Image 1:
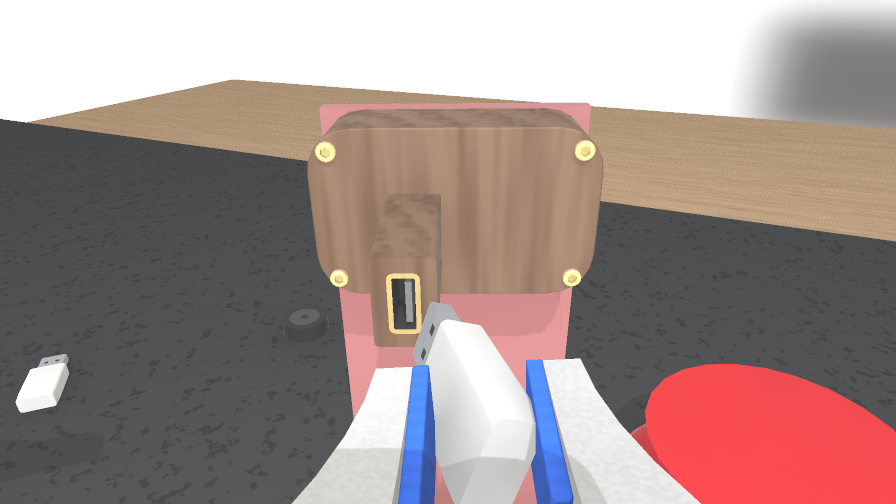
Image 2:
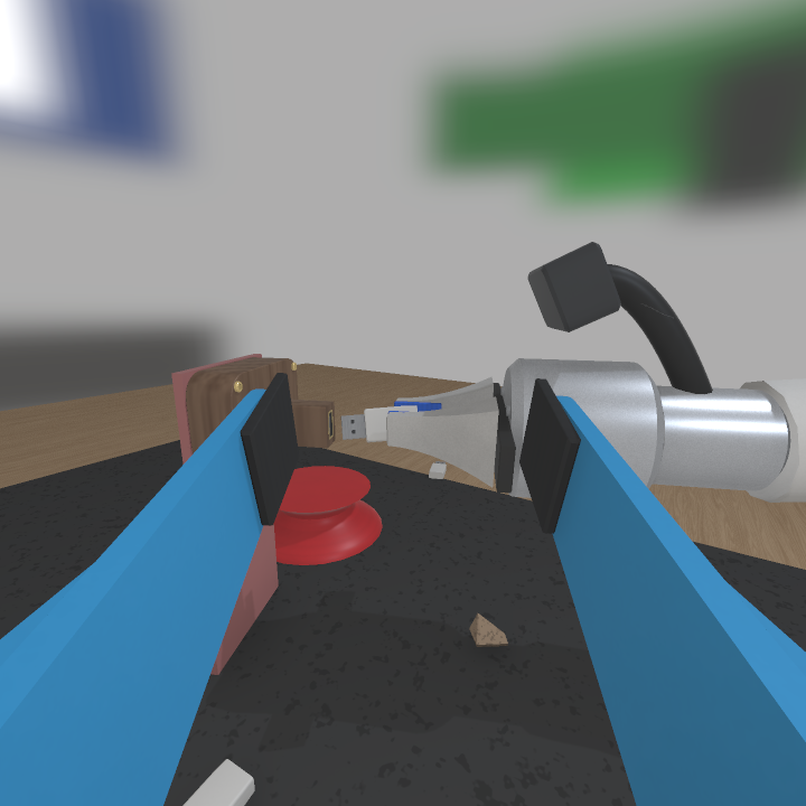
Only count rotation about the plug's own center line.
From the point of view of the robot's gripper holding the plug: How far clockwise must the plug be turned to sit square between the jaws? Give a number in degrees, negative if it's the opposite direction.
-23.6

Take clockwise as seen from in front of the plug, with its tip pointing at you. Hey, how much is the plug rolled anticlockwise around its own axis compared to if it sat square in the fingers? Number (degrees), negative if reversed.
23.6

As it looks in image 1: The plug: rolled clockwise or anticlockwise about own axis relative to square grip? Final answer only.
Clockwise

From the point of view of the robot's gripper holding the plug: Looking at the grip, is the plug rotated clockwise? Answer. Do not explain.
Yes
